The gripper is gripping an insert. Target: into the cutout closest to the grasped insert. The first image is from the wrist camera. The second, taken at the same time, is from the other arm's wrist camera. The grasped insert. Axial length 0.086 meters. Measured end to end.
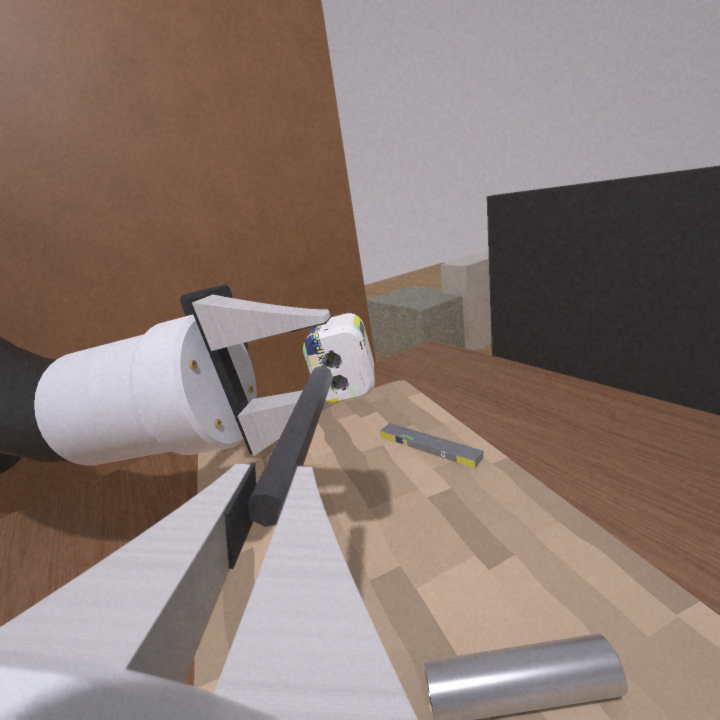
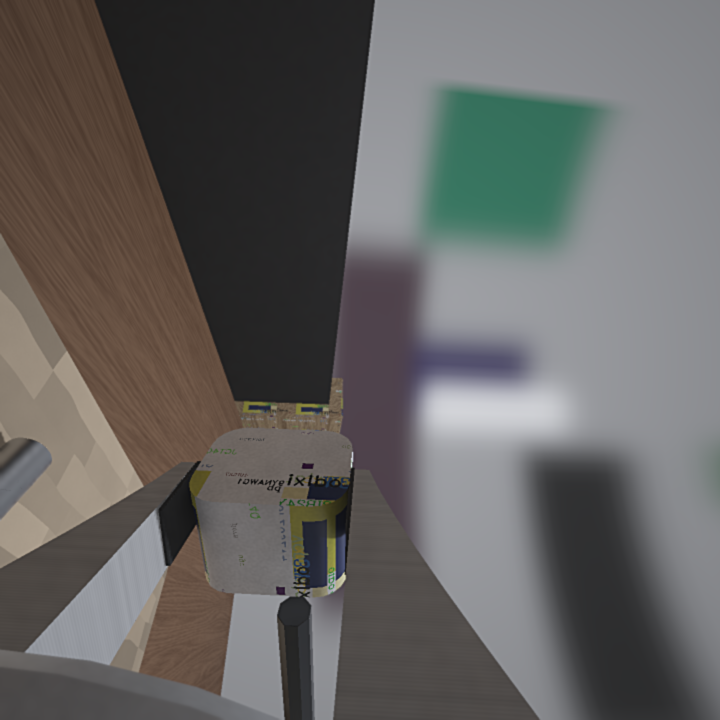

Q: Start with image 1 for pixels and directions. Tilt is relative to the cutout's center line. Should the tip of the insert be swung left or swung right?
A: It should be swung left.
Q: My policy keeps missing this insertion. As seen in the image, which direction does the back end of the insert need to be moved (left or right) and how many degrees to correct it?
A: Right, 1.9 degrees
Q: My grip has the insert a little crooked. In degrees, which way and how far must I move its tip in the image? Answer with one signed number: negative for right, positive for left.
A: 1.9°
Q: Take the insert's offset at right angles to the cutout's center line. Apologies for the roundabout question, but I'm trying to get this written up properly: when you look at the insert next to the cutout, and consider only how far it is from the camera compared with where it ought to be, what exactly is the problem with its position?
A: It's too far from the camera
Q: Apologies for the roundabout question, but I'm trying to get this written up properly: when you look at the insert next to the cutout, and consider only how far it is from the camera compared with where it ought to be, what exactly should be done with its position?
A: Move it closer to the camera
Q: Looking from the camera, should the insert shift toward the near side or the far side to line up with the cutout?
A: Near side
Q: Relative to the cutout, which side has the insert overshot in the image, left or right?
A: Left
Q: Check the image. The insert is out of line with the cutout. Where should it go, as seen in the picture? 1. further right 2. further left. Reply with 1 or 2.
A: 1
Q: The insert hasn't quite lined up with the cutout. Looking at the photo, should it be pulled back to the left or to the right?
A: It should be pulled back to the right.
